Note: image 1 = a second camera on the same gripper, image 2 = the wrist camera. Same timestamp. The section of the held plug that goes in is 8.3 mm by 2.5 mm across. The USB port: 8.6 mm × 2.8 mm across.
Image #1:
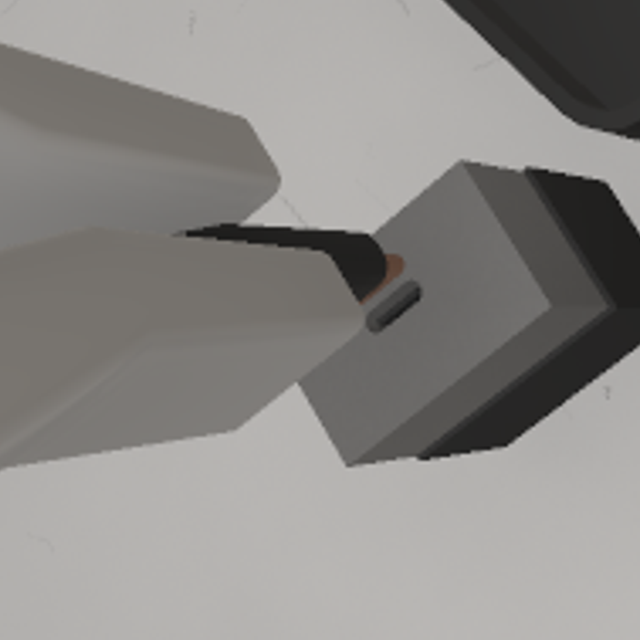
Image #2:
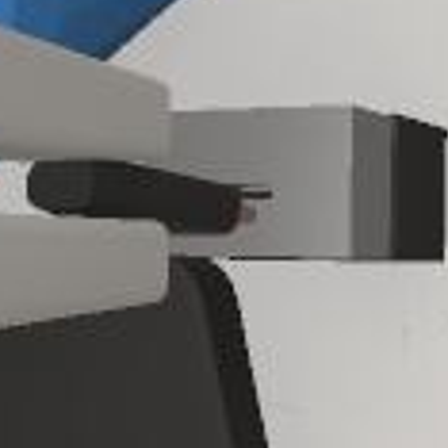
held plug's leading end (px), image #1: [377, 280]
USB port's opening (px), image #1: [393, 306]
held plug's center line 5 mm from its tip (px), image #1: [352, 280]
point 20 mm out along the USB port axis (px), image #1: [277, 305]
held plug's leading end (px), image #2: [230, 215]
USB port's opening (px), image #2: [243, 193]
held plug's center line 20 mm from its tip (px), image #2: [144, 199]
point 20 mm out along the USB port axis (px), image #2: [165, 185]
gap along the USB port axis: 1.7 mm
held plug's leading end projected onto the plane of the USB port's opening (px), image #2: [237, 216]
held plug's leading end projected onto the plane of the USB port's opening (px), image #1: [386, 280]
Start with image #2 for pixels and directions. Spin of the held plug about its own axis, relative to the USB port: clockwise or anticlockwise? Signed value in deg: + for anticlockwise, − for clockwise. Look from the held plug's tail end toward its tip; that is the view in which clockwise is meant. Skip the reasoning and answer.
0
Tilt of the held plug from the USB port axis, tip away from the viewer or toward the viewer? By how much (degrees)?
3 deg toward
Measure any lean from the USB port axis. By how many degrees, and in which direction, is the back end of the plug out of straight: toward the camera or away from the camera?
3°, away from the camera
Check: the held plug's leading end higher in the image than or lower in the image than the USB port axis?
lower
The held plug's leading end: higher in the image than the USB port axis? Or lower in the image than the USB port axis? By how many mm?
3.1 mm lower
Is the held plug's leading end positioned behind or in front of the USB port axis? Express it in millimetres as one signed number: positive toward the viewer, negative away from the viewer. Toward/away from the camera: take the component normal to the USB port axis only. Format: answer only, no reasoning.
-0.6
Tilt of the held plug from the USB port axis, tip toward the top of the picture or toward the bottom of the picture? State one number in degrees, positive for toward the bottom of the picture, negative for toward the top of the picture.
3
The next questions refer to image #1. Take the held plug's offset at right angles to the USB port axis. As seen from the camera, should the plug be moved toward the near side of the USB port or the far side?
near
